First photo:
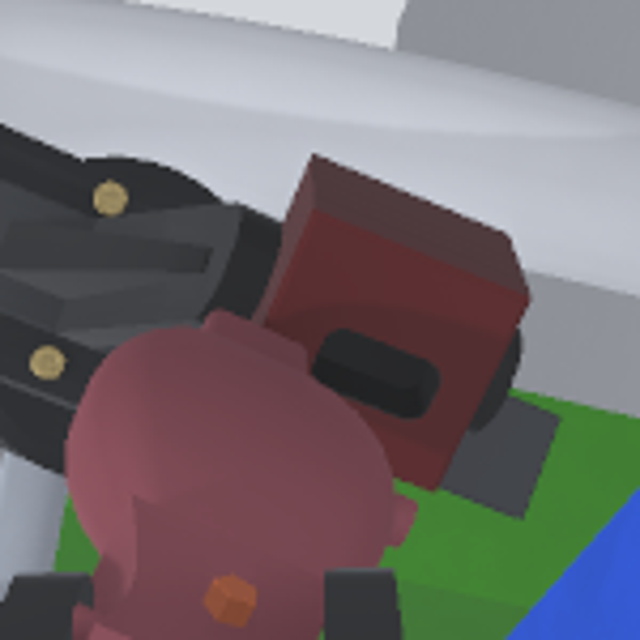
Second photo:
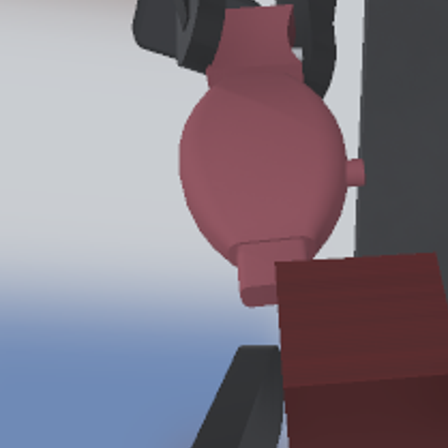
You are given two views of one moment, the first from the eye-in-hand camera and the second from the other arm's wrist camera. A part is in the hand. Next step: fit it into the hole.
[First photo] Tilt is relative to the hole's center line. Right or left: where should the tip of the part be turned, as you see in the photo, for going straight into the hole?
left

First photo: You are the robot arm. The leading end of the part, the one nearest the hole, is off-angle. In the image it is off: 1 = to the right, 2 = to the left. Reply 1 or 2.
1

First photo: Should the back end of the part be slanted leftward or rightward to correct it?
It should be slanted rightward.

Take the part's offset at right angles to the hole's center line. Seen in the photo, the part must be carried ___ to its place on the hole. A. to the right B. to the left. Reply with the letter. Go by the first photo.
A

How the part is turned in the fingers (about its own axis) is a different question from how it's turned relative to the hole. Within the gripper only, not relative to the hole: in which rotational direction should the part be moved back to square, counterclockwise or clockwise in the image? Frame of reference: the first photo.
Counterclockwise

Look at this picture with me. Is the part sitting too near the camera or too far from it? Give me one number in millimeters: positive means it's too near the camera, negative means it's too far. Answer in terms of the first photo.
+3.2 mm

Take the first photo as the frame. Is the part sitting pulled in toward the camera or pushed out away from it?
Pulled in toward the camera, 3.2 mm.

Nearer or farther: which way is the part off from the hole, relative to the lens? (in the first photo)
Nearer
